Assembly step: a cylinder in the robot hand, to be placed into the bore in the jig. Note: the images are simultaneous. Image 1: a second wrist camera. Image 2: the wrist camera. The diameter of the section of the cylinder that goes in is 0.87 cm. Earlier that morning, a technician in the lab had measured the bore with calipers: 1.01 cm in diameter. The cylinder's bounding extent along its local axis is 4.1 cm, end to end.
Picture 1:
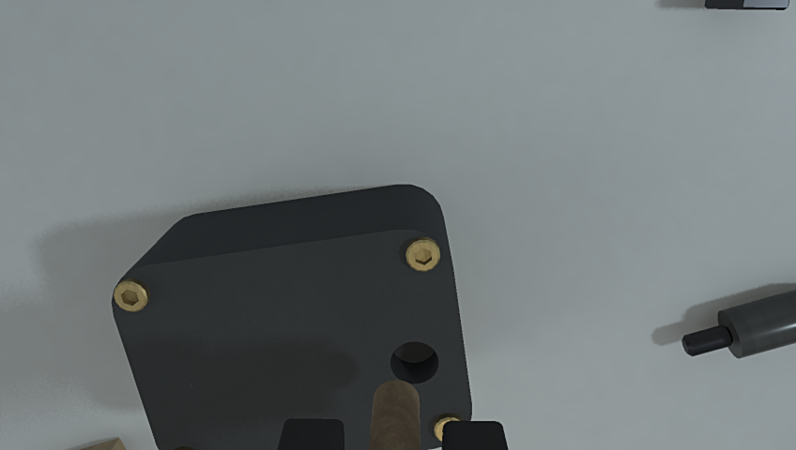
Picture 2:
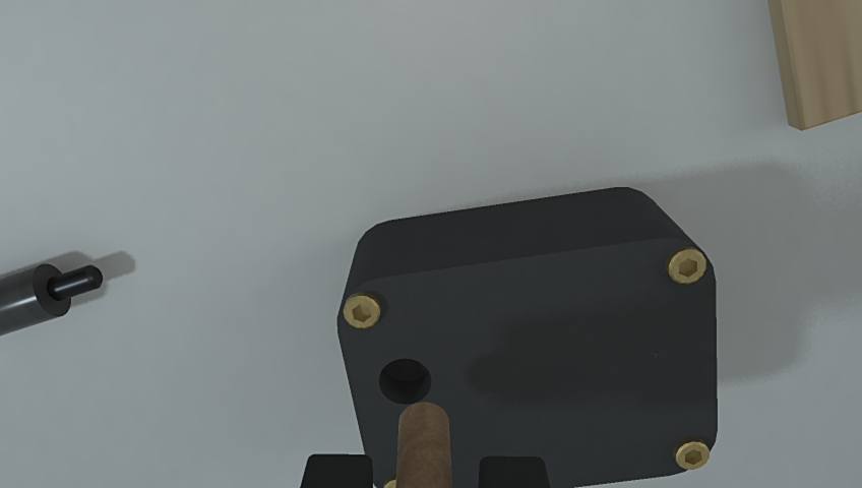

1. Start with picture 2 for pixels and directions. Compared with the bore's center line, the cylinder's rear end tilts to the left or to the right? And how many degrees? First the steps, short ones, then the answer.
Leading end at (423, 422)
10 mm back along its center line: (424, 462)
If it were straight, that would be at (423, 459)
The difference has a component of 0.7 px to the right
At about 6.26 px/mm, that's 0.7 / 6.26 = 0.1 mm
Its rear end leans asin(0.1 / 10) = 1° that way, so its leading end points to the left
Final answer: right, 1°
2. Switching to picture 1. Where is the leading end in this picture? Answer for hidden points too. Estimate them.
(396, 400)
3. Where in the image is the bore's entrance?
(414, 363)
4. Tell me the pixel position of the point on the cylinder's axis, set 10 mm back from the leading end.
(395, 431)
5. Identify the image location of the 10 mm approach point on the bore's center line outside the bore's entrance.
(415, 390)
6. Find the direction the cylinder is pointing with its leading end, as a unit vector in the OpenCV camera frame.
[0.02, -0.29, 0.96]
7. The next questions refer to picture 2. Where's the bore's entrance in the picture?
(405, 381)
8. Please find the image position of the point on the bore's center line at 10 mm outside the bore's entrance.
(403, 412)
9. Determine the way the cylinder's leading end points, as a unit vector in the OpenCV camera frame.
[-0.01, -0.40, 0.92]
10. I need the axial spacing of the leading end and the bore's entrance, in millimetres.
13.2 mm
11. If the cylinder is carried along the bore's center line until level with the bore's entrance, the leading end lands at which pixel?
(424, 381)
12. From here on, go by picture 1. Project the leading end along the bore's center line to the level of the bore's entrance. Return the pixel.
(396, 362)
